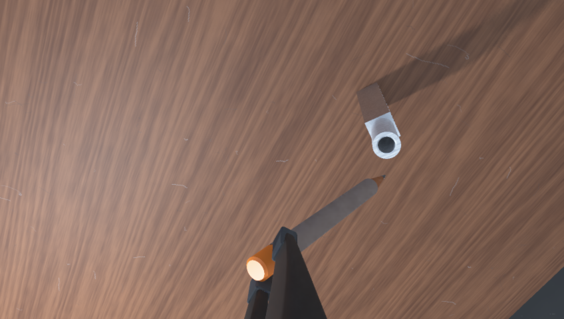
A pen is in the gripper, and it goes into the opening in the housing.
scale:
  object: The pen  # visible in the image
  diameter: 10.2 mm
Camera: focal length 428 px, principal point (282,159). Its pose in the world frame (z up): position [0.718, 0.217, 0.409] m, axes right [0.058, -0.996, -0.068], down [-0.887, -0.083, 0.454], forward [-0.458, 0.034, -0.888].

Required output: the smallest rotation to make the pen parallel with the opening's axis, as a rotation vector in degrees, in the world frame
[24, 3, -5]
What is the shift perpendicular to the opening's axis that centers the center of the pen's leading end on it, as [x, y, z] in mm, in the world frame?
[10.4, -1.7, -1.8]
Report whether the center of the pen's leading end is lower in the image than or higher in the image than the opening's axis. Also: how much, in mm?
lower, 10 mm
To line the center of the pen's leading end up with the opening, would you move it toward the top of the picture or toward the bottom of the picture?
up
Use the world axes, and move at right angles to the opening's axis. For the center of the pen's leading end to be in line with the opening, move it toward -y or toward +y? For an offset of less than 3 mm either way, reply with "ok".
ok
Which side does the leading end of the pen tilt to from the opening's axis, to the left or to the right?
right
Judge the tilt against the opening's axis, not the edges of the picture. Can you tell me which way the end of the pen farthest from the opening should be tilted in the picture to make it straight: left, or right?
Right
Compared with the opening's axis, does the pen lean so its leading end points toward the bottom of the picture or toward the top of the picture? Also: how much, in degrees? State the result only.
up, 1°
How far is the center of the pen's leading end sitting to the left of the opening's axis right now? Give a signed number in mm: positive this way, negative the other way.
3
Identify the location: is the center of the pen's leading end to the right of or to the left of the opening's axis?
left
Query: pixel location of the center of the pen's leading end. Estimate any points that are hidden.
(384,175)
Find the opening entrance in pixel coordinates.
(386,145)
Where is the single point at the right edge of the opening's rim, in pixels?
(395,145)
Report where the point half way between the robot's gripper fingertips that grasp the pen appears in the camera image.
(273,258)
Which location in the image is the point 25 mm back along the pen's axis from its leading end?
(368,187)
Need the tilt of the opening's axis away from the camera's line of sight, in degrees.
14°
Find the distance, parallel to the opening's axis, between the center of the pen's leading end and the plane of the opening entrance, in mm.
Can't tell exactly when looking along the axis: probably 28 to 59 mm. A side view would help.
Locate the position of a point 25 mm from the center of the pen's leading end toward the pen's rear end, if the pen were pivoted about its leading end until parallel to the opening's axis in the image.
(387,189)
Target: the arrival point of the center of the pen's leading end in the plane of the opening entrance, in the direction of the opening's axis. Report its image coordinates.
(381,159)
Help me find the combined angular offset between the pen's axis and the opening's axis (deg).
24°
